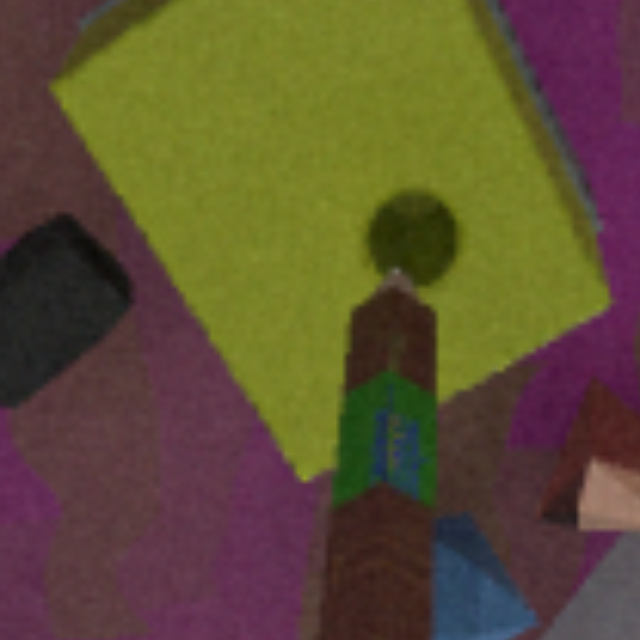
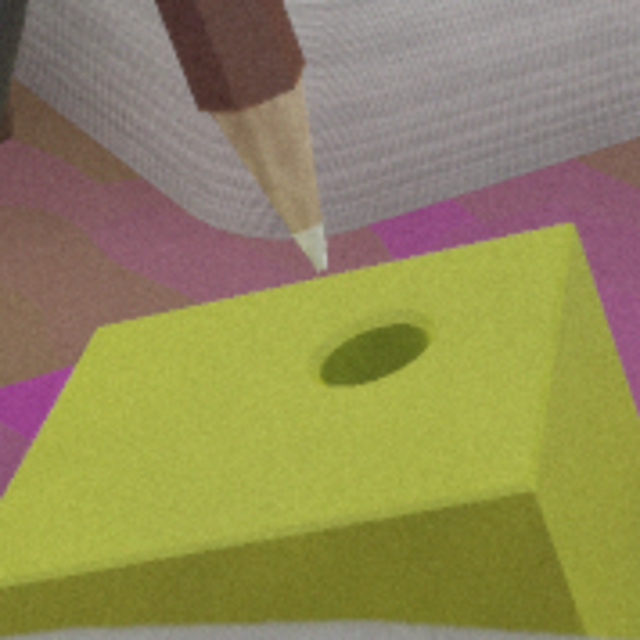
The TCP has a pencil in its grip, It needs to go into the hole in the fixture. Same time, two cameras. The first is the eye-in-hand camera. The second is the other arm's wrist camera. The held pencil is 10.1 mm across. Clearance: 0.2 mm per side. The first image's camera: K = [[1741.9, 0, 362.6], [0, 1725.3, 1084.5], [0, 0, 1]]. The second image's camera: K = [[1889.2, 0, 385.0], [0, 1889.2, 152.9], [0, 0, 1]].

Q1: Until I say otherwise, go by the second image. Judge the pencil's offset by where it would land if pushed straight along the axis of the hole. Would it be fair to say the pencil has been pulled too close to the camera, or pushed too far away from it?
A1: pulled
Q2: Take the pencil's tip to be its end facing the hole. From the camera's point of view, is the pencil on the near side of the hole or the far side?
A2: The near side.
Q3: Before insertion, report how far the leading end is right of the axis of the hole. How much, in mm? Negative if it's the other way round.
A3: -1.4
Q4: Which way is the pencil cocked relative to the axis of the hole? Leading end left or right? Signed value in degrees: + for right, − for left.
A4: 0
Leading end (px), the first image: [396, 271]
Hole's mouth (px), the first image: [413, 243]
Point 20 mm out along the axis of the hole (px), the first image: [413, 302]
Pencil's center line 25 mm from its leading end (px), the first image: [392, 360]
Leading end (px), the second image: [322, 267]
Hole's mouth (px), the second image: [371, 347]
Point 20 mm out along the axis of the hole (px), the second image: [296, 158]
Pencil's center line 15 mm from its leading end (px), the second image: [266, 121]
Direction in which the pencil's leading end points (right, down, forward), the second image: [0.31, 0.86, 0.40]
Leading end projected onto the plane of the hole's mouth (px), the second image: [358, 358]
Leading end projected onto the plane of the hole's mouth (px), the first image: [397, 243]
